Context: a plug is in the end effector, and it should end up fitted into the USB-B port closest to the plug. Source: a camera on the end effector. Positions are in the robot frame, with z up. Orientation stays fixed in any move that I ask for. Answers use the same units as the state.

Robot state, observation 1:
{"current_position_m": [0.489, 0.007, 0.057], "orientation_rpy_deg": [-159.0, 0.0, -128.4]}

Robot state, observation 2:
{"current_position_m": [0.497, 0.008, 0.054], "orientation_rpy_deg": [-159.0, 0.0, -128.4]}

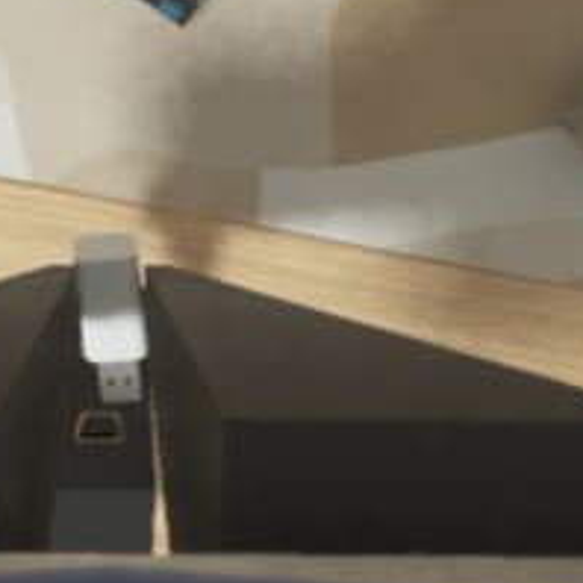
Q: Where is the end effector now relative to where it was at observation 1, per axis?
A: [0.008, 0.001, -0.003]
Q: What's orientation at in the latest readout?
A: [-159.0, 0.0, -128.4]
